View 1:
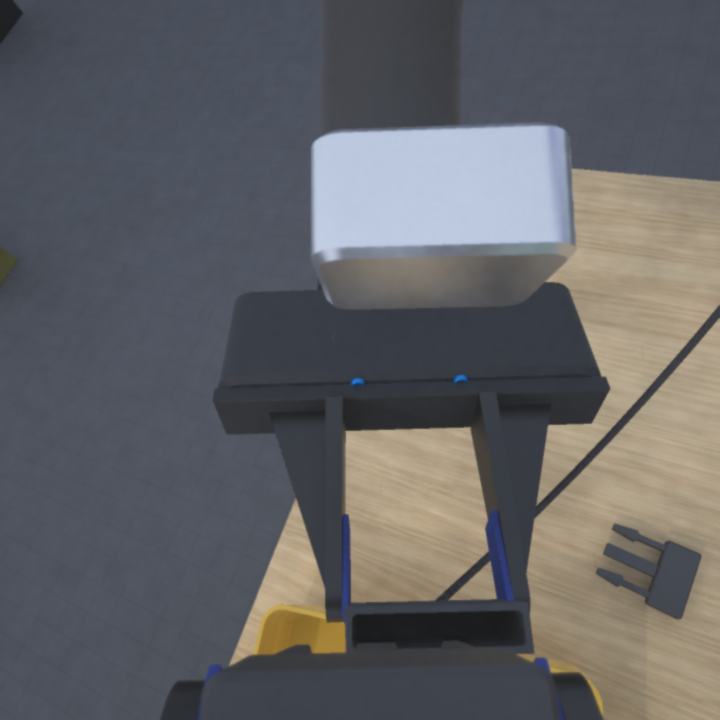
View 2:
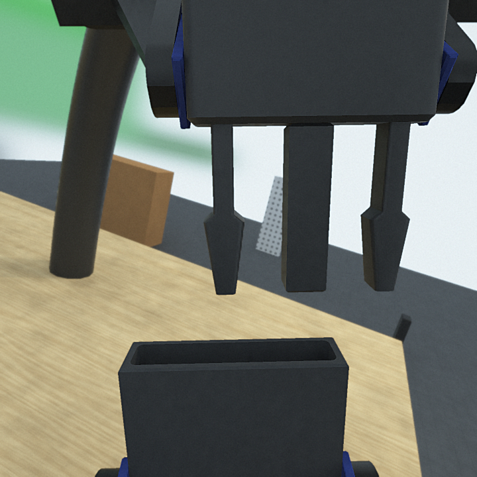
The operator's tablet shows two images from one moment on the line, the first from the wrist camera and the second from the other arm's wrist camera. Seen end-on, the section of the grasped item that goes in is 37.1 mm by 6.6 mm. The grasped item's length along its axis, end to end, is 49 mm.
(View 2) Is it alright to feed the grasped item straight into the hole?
Not yet. Shift the grasped item 13.0 mm left and 6.0 mm to the near side. Then push it straight in.
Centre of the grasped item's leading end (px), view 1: (376, 661)
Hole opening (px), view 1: (438, 629)
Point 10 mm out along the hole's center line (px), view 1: (443, 633)
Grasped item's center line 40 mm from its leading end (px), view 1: (378, 701)
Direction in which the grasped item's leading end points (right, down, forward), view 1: [0.03, 0.37, 0.93]
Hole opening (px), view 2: (233, 351)
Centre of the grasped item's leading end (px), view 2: (302, 286)
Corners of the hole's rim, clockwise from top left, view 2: (138, 344), (327, 340), (338, 360), (128, 365)
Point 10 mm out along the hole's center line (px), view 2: (232, 302)
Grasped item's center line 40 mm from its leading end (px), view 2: (309, 61)
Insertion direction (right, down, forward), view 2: [0.01, 0.97, 0.25]
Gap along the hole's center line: 11.1 mm
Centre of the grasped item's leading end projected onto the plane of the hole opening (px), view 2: (300, 338)
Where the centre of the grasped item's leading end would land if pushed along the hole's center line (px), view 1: (376, 654)

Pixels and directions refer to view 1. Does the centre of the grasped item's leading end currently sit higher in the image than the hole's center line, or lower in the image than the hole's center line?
Lower
